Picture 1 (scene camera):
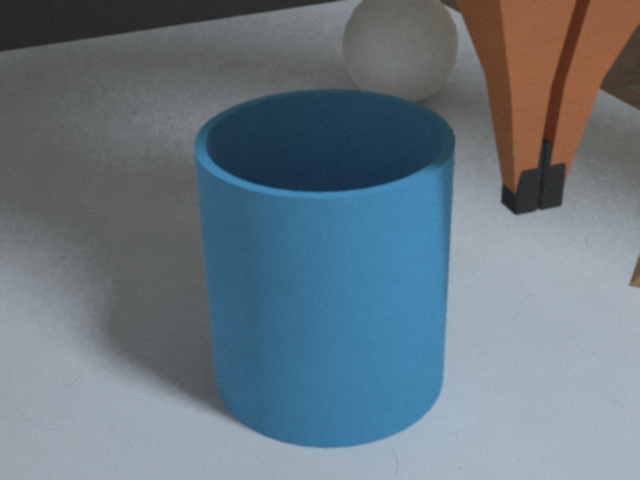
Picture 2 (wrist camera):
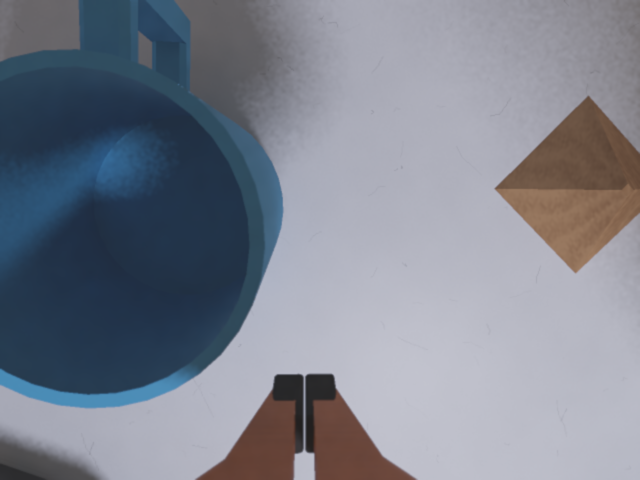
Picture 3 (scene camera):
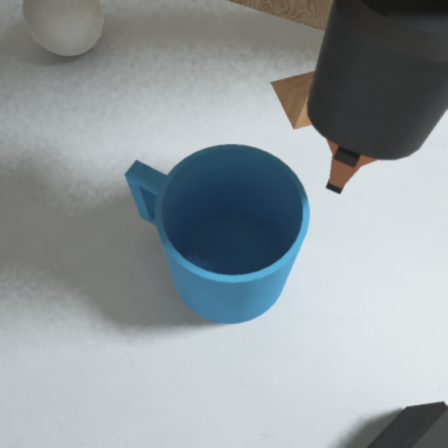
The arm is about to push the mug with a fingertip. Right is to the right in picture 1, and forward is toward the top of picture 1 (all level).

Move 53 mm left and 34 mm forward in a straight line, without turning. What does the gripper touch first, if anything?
The mug
